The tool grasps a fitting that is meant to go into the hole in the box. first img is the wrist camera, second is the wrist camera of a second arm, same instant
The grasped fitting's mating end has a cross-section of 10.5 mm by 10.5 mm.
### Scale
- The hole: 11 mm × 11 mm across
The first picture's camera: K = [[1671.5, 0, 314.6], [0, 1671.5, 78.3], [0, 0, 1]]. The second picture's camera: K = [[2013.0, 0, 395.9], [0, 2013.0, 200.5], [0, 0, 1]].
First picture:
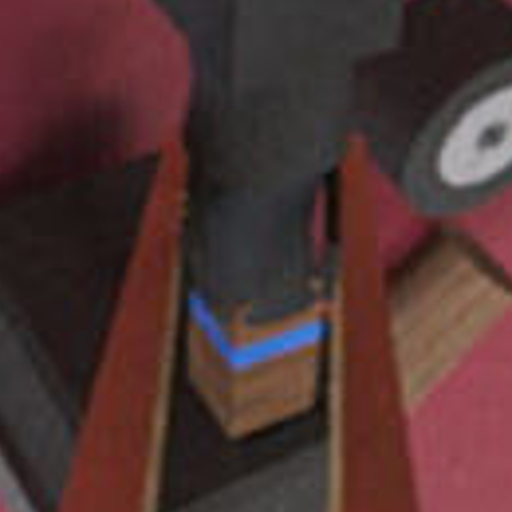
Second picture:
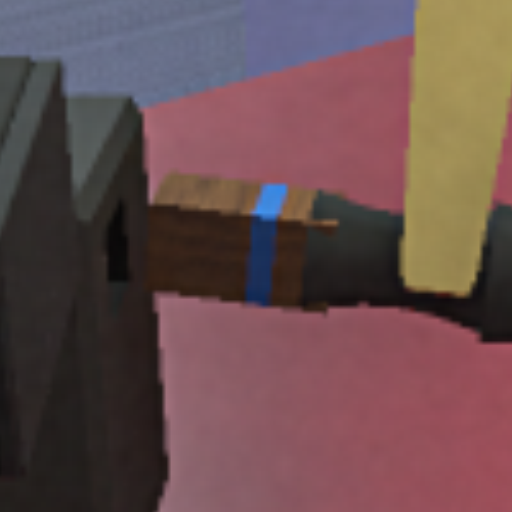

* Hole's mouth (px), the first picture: (261, 390)
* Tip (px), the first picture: (250, 393)
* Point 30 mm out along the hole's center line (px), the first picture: (288, 218)
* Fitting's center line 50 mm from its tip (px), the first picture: (272, 34)
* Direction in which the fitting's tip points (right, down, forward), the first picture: [-0.07, 0.80, 0.59]
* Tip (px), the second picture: (155, 230)
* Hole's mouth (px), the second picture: (117, 257)
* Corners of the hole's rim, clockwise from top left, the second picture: (123, 192), (130, 281), (112, 324), (104, 232)
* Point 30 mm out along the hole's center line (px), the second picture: (387, 259)
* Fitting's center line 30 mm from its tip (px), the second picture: (421, 263)
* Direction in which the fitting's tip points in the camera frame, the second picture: [-0.99, -0.12, 0.03]
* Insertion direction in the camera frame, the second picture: [-1.00, -0.01, 0.06]
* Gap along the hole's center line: 3.8 mm
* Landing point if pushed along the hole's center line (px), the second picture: (121, 230)
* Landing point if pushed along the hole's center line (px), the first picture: (246, 412)
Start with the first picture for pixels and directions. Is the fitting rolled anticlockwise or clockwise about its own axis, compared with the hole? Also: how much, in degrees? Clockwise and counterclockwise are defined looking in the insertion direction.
Clockwise, 3 deg
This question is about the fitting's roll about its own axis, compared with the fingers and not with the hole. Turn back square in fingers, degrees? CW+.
+31°
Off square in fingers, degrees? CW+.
-31°
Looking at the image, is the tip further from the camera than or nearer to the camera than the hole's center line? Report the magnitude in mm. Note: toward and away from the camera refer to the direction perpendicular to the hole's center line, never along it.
Nearer, 3.4 mm
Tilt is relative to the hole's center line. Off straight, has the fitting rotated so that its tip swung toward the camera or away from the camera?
Toward the camera
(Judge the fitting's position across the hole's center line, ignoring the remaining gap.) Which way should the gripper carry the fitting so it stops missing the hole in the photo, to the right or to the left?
It should carry it to the right.
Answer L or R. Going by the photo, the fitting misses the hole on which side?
L
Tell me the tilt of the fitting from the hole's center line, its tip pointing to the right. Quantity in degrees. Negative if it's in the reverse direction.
4
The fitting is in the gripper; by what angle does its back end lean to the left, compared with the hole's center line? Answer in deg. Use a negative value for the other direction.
4
